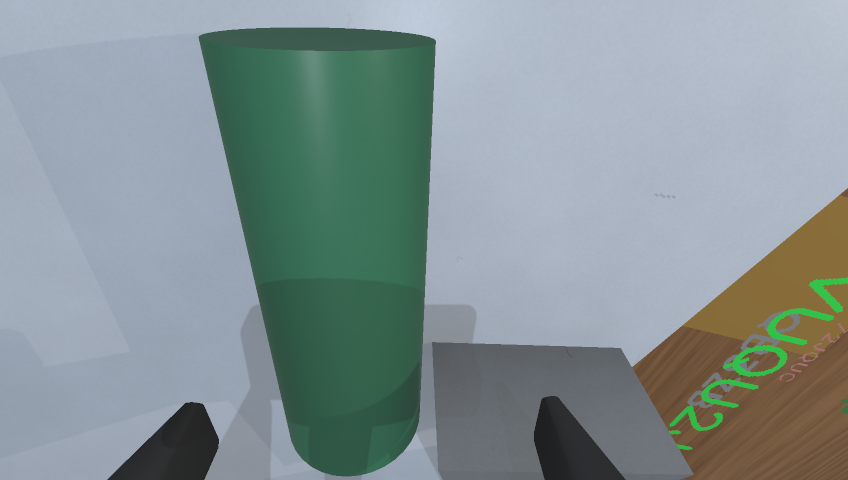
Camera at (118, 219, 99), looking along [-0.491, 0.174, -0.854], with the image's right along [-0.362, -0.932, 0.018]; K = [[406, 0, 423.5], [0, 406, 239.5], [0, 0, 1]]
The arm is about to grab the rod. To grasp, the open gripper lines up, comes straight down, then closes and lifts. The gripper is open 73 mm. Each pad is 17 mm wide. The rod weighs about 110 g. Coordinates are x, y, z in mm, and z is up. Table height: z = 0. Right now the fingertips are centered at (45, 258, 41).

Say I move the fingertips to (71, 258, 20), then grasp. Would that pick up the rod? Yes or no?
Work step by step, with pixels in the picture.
Open fingertips: (182, 277) and (489, 274)
Their height above the table: 20 mm
Way in: clear.
The fingers overlap it by 19 mm from their tips.
Width at the pads: 39 mm
Once gripped, the pads press on it about 5° from head-on.
Weight: about 110 g
Center of mass: (344, 275), 0 mm horizontally from the middle of where it's gripped
The pads can hold that.
Answer: Yes

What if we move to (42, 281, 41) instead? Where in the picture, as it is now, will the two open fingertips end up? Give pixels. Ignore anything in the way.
(138, 453) and (445, 448)

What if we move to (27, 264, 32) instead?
(248, 432) and (521, 428)
